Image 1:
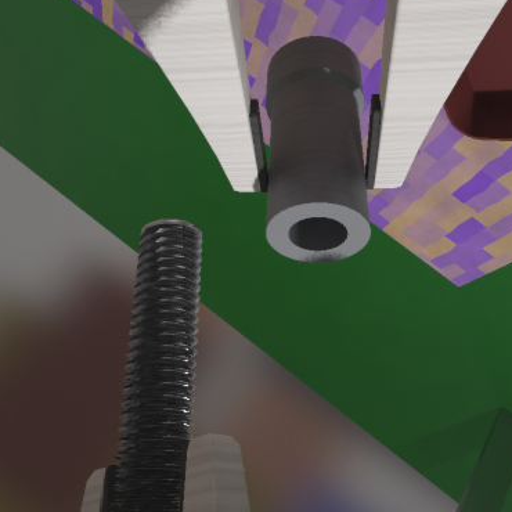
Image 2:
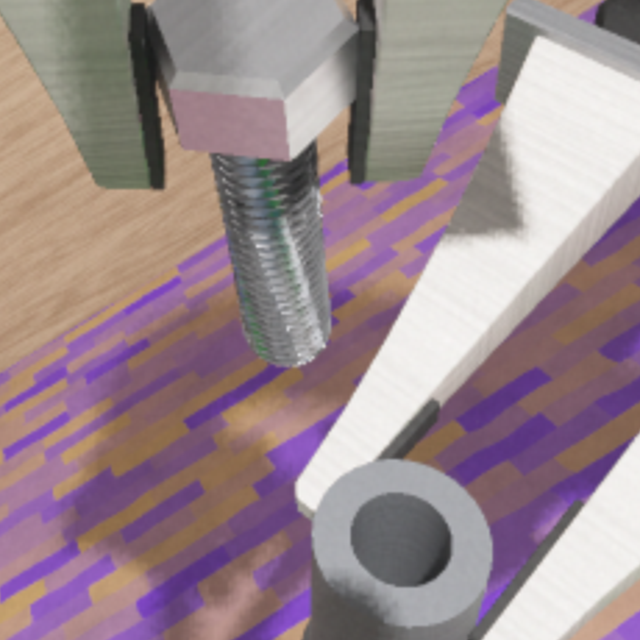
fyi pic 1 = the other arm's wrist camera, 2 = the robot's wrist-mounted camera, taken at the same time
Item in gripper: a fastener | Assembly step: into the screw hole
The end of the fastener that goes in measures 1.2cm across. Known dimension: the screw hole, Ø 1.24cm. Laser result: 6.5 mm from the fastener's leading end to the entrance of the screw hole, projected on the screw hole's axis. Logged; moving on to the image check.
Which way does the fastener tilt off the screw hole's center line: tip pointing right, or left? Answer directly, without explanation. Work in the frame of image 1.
left

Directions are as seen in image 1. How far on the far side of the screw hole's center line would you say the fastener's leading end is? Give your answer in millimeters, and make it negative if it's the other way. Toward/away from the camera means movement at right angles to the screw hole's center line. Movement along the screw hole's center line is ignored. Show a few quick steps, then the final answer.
Image 1: tip at x=172, y=232, screw hole at x=317, y=234
Image 2: tip at x=287, y=329, screw hole at x=401, y=538
Let g be the gap along the axis, d the offset away from image 1's camera, and s the offset to the right in image 1
s ≈ -29.0 mm
In image 1 it looks -0.9 mm out along the axis: 0.82 g + 0.56 d + 0.08 s = -0.9
In image 2 it looks 23.6 mm out along the axis: 0.45 g - 0.7 d - 0.55 s = 23.6
Solving: g = 6.4 mm, d = -6.8 mm
So: -6.8

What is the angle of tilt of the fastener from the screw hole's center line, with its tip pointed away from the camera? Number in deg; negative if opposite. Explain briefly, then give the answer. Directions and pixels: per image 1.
If it were straight, the fastener would be seen about 56° from end-on
It's seen about 63° from end-on
Its rear end leans 63 - 56 = 7° away from the camera, so its tip points toward the camera
So: -7
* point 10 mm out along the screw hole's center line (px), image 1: x=319, y=276
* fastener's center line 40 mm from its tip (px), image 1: x=152, y=466
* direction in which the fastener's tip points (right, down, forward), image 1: [-0.01, -0.84, 0.54]
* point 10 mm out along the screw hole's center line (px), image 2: x=406, y=498
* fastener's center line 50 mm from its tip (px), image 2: x=256, y=94
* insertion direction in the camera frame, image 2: [0.09, 0.71, 0.69]
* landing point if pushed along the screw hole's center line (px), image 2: x=287, y=357
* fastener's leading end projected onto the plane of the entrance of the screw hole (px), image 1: x=176, y=205

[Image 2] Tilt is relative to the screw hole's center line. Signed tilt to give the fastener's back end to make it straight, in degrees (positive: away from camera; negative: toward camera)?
+8°

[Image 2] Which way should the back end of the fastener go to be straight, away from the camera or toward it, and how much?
Away from the camera, 8 degrees.
